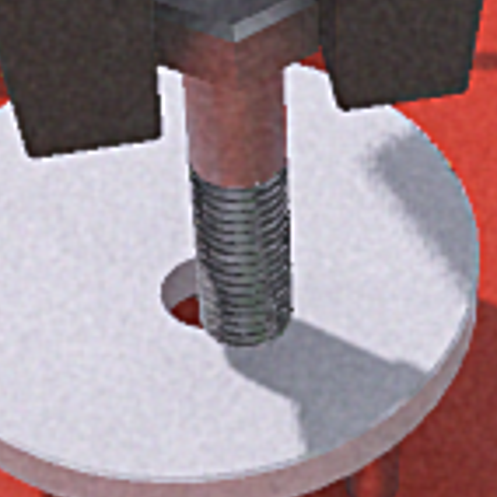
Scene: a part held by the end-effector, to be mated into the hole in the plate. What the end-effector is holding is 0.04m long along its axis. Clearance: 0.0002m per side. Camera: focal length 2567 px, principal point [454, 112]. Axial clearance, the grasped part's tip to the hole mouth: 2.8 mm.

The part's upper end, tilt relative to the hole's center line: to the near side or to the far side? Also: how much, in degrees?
2° to the near side

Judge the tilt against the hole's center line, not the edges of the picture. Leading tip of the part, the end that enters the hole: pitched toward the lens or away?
Away

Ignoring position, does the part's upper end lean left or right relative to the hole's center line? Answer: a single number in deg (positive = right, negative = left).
-1

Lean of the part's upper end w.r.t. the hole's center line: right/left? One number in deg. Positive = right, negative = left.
-1

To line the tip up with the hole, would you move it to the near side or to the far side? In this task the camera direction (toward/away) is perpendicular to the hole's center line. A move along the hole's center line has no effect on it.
Far side
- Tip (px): [246, 315]
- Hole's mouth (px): [209, 291]
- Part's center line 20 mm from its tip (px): [237, 153]
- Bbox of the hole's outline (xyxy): [160, 255, 258, 328]
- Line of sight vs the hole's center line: 42°
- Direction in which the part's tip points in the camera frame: [-0.03, 0.69, 0.72]
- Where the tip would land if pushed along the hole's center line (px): [247, 337]
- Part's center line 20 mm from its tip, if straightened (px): [240, 147]
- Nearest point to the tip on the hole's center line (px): [208, 269]
